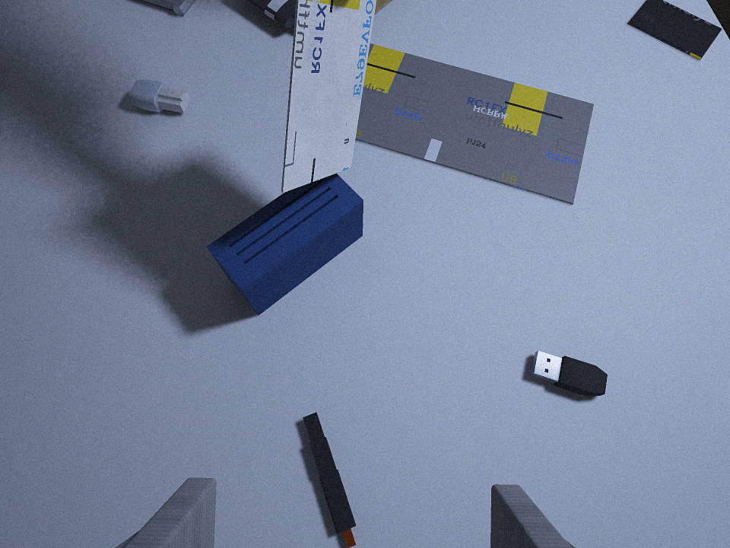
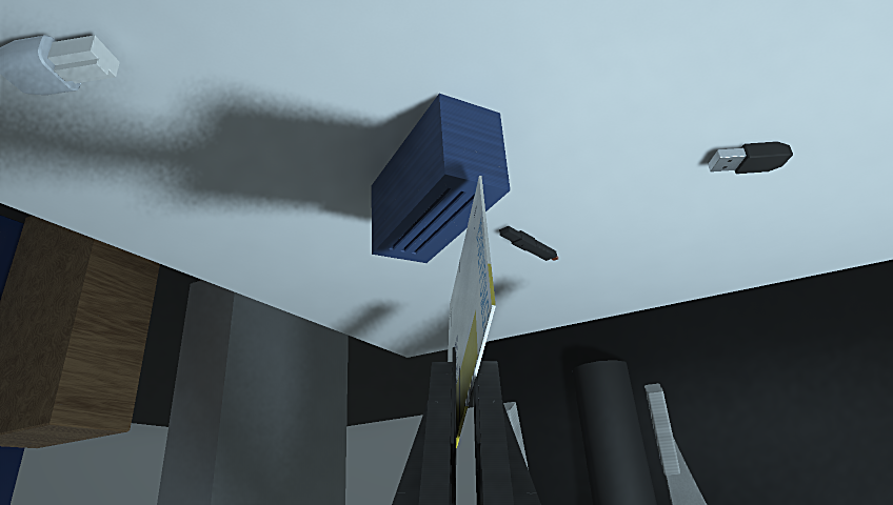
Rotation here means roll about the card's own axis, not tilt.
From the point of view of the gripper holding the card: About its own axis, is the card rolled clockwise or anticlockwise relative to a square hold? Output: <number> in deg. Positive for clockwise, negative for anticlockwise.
12
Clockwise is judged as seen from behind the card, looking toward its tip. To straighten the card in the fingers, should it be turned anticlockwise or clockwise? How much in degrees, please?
anticlockwise, 12 degrees
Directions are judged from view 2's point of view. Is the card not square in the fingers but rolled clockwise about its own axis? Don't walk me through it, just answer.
yes
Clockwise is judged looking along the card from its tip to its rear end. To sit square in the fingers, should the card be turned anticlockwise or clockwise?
clockwise
